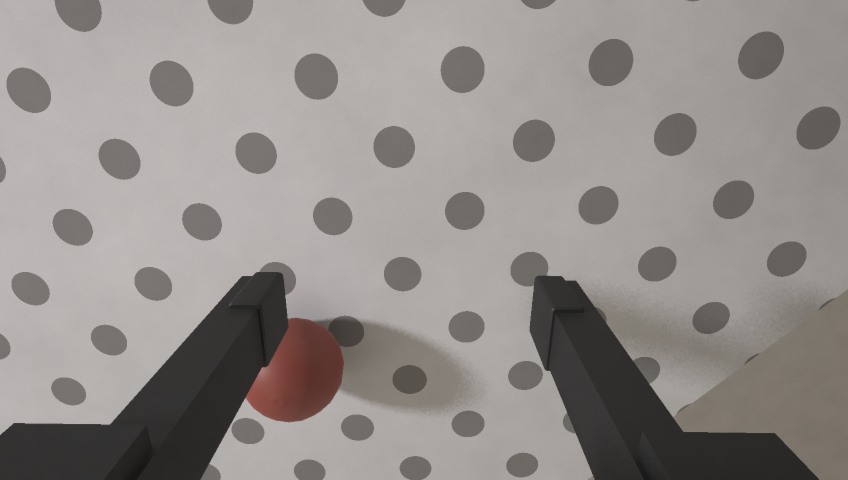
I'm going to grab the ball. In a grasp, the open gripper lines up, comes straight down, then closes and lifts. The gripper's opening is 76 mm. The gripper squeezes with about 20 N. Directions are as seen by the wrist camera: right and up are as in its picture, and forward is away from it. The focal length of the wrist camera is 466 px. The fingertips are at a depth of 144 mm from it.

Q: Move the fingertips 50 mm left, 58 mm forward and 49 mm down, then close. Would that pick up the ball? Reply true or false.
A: true

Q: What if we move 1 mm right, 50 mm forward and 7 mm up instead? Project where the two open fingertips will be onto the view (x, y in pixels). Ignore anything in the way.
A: [325, 268] and [507, 270]

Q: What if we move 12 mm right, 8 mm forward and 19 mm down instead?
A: [329, 356] and [561, 359]

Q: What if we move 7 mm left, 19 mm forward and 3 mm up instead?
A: [284, 285] and [500, 288]

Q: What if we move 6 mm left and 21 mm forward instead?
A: [287, 293] and [500, 296]

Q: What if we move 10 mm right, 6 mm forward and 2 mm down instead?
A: [322, 306] and [558, 309]
